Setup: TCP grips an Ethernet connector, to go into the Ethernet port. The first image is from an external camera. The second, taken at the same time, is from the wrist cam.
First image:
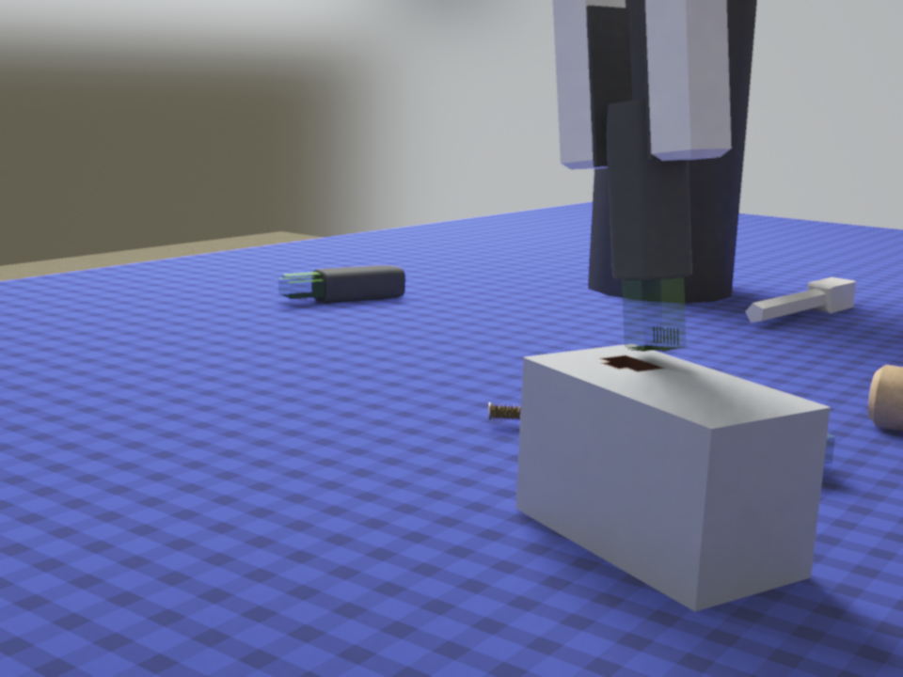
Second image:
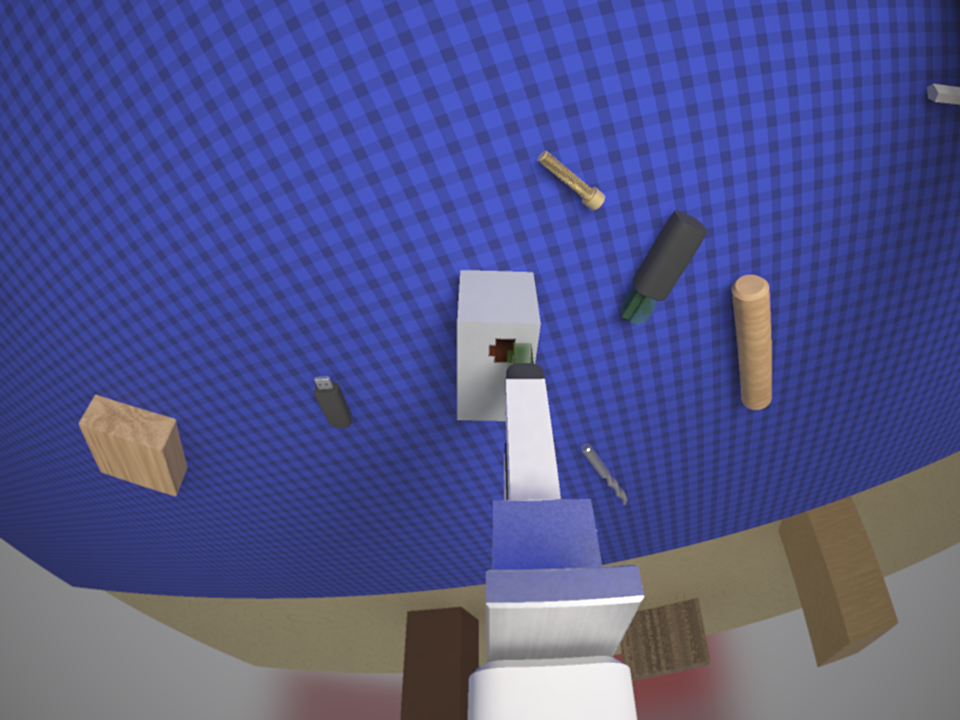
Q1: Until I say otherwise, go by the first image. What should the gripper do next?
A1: Swing the Ethernet connector's rear end 6 degrees to the right and 6 degrees toward the viewer, pivoting on its tip. Twist it 3 degrees clockwise, as seen from its rear end. Move the Ethernet connector 4.6 mm to the left and 4.6 mm toward the viewer. Then guide it straight in.
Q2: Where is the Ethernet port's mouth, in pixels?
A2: (631, 363)
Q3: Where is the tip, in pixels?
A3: (655, 348)
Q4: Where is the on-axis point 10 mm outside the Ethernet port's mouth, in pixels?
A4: (634, 316)
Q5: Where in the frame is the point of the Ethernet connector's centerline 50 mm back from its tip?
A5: (645, 106)
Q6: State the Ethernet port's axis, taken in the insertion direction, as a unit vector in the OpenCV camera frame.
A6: [-0.03, 0.97, 0.22]
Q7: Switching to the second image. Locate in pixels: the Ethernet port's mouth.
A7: (504, 351)
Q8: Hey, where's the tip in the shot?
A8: (522, 355)
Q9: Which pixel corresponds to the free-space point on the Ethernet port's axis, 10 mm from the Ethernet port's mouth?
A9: (505, 369)
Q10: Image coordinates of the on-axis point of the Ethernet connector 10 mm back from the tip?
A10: (523, 371)
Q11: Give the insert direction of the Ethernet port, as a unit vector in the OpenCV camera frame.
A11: [0.00, -0.69, 0.73]
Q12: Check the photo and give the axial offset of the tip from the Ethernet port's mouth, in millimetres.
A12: 2.6 mm
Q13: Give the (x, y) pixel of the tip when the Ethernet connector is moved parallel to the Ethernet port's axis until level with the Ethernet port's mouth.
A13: (521, 350)
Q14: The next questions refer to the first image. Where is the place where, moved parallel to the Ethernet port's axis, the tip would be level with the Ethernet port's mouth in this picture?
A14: (654, 359)
